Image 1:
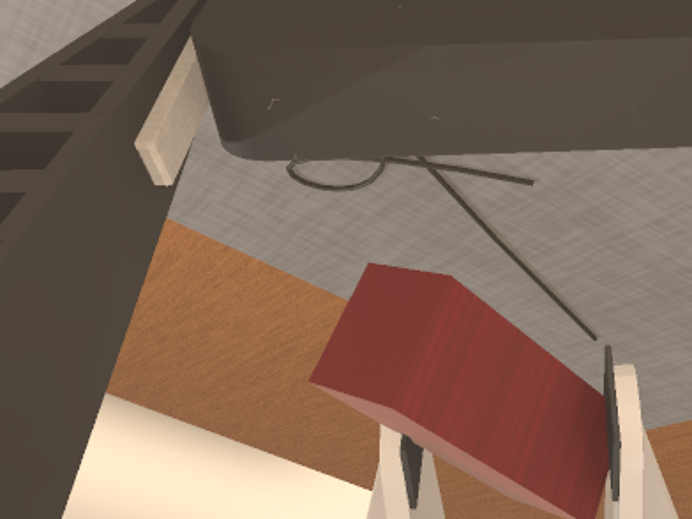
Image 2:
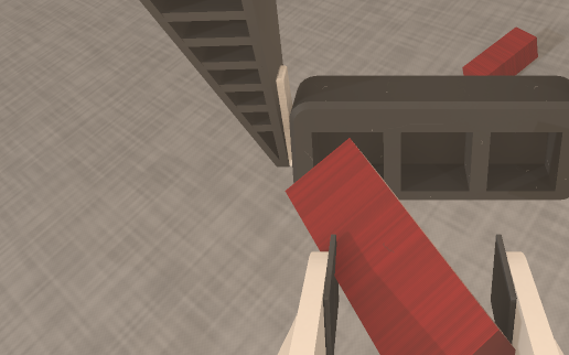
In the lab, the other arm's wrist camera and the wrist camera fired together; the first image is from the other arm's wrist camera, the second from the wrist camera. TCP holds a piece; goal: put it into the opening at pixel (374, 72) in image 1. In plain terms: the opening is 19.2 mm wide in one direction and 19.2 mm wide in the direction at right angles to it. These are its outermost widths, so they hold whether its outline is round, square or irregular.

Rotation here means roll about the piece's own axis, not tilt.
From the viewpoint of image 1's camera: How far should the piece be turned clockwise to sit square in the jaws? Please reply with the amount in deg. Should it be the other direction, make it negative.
-26

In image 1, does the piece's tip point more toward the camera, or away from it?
Toward

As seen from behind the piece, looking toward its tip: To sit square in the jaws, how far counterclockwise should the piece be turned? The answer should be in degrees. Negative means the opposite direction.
-26

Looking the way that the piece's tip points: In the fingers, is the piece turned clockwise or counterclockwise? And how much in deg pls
Counterclockwise, 26°
